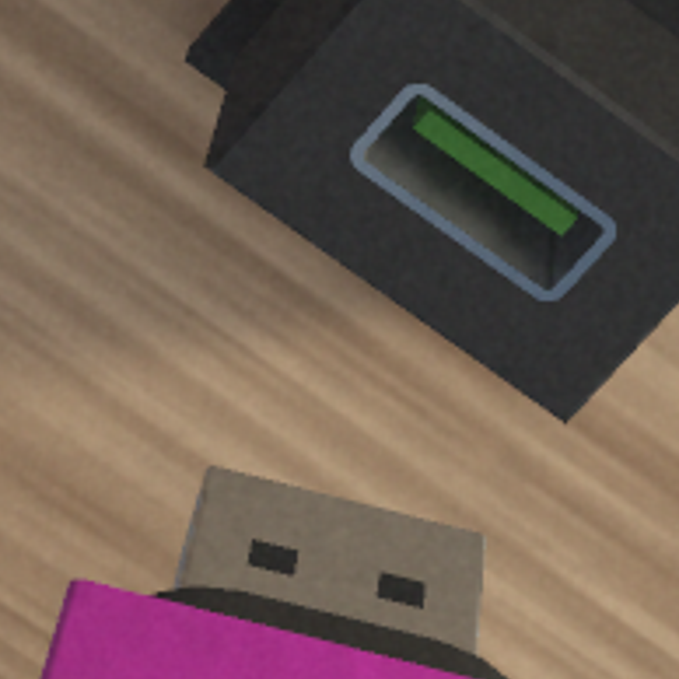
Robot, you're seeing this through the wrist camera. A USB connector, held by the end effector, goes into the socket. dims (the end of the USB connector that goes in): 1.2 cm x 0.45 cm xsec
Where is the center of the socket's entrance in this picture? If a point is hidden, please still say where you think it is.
(484, 193)

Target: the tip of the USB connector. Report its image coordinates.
(334, 542)

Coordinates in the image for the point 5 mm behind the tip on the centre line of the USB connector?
(324, 611)

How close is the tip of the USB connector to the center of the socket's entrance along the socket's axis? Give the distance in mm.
32.1 mm

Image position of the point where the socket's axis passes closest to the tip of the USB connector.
(436, 562)

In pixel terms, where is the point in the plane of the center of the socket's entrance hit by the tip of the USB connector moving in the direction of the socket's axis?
(400, 175)

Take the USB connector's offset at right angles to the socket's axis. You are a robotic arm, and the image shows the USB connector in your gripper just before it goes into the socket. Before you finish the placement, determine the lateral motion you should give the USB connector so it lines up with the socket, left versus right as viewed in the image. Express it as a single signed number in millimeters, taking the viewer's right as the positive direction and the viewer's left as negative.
+4.3 mm

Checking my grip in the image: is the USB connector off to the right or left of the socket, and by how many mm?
Left, 4.3 mm

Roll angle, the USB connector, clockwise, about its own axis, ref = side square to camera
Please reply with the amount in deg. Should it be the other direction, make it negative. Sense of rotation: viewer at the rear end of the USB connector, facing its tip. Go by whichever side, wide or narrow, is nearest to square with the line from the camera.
8

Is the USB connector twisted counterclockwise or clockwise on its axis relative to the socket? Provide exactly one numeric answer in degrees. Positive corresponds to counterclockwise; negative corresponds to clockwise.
22

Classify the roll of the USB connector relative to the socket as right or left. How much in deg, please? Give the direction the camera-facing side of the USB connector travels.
left, 22°

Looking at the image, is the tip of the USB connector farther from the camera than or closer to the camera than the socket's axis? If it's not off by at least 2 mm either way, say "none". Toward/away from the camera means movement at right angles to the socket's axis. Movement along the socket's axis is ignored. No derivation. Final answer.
none

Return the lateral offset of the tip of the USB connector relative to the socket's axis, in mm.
4.3 mm
